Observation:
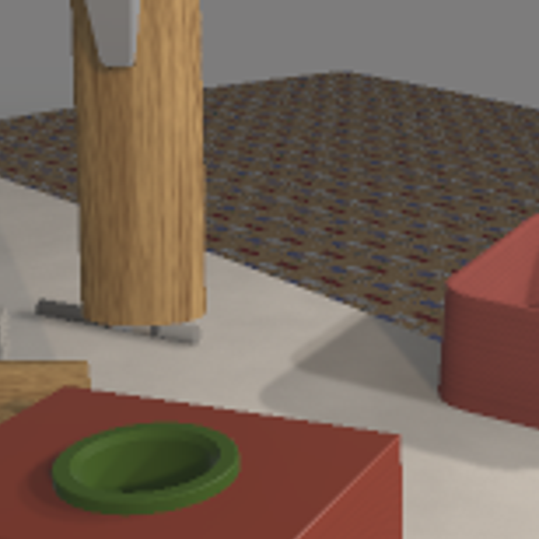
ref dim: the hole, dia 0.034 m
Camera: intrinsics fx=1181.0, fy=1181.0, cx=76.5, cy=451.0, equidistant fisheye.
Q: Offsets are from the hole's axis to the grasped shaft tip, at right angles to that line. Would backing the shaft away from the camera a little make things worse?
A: Yes
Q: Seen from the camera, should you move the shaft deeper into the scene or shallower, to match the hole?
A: Shallower
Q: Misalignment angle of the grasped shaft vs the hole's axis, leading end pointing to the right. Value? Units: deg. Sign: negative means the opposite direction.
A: -5
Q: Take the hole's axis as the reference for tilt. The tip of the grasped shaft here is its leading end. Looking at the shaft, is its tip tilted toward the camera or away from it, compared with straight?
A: toward
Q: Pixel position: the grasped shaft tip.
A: (143, 312)
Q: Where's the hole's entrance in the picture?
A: (144, 458)
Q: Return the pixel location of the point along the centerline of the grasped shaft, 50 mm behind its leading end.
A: (138, 116)
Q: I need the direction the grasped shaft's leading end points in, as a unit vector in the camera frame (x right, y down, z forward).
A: [0.04, 0.95, 0.32]
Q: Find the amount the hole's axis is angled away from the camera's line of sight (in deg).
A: 66°
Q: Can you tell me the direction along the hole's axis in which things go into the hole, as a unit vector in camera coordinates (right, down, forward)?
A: [0.13, 0.91, 0.40]
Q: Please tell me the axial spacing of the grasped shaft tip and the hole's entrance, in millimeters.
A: 31.4 mm
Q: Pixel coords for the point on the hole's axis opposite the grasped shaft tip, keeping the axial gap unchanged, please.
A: (130, 339)
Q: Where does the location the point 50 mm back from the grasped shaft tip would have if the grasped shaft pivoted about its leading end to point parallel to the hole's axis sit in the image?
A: (121, 119)
